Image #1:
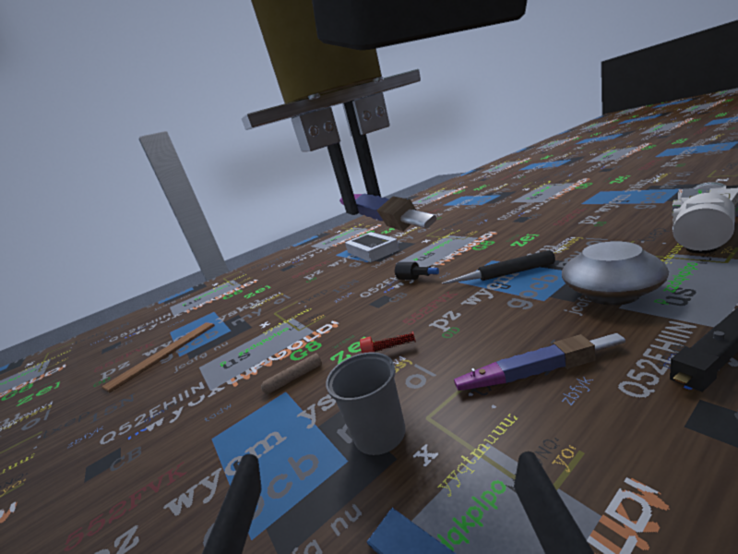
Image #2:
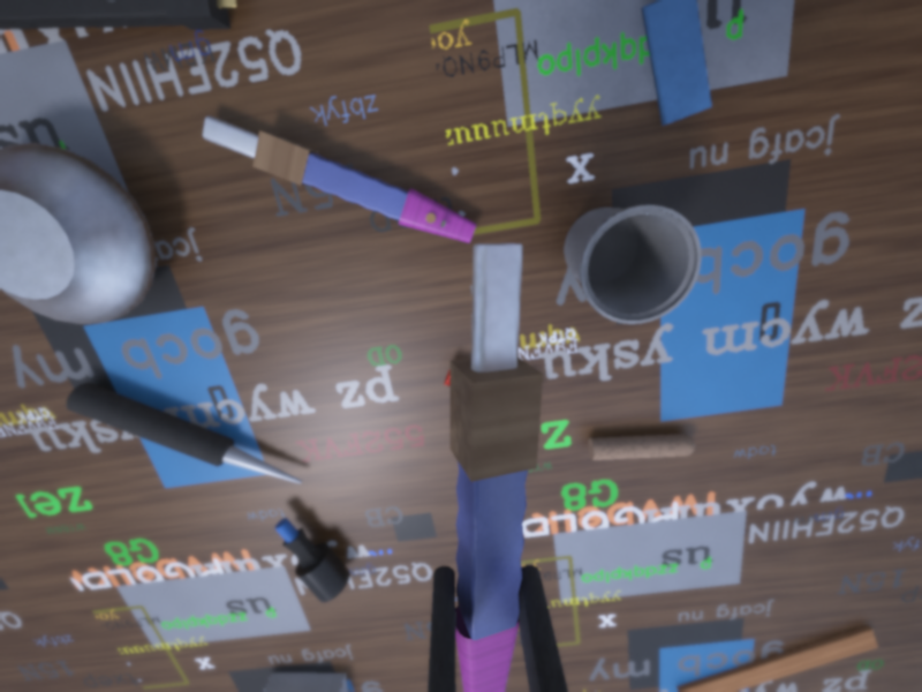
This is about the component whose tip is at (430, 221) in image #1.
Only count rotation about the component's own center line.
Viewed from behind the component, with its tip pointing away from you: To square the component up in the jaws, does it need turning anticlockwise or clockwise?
Anticlockwise

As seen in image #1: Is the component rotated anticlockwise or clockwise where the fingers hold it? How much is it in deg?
Anticlockwise, 19°
